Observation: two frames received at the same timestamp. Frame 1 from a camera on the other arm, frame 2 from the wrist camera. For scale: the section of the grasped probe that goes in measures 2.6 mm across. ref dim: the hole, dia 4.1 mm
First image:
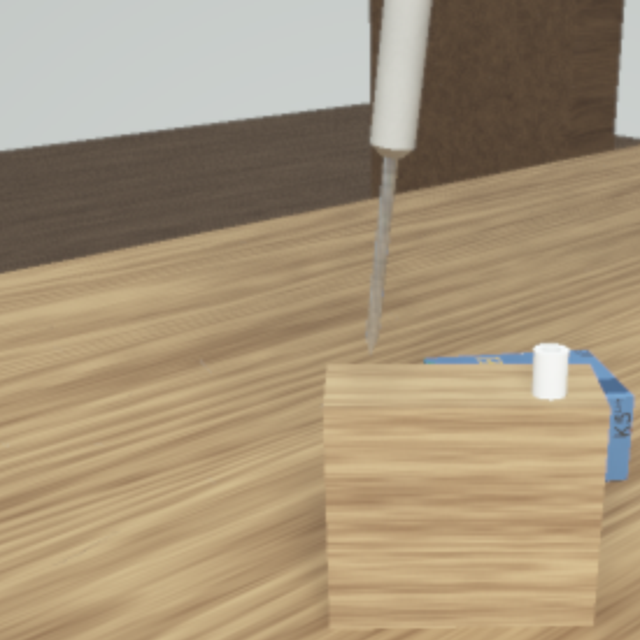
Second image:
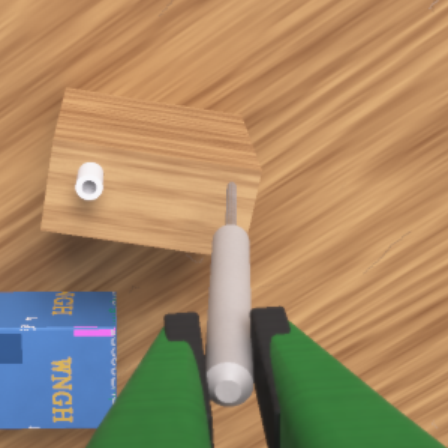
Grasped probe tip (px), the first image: [370, 355]
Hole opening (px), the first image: [551, 349]
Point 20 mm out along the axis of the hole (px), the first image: [556, 252]
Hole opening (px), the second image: [89, 187]
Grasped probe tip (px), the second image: [231, 182]
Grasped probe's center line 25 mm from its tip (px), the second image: [231, 216]
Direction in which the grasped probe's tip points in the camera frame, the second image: [0.09, -0.31, 0.95]
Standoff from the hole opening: 1.6 mm
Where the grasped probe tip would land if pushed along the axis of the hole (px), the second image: [231, 179]
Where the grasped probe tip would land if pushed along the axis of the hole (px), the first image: [370, 362]
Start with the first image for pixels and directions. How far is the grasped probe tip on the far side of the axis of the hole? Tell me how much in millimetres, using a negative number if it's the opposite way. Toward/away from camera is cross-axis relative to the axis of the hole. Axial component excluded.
-10.8
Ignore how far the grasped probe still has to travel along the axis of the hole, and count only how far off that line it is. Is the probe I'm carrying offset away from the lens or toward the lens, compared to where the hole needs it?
It's offset toward the lens.
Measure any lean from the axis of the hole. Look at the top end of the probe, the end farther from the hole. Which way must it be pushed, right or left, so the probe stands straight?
Left
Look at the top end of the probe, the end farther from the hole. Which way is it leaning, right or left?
Right
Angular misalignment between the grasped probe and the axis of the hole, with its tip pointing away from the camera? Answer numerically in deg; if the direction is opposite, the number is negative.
1
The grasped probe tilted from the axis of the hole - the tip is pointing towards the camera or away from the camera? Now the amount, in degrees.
1 degree away
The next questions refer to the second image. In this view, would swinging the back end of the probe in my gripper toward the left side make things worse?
Yes
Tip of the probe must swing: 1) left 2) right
1
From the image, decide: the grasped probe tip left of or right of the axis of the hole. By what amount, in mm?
37.9 mm right
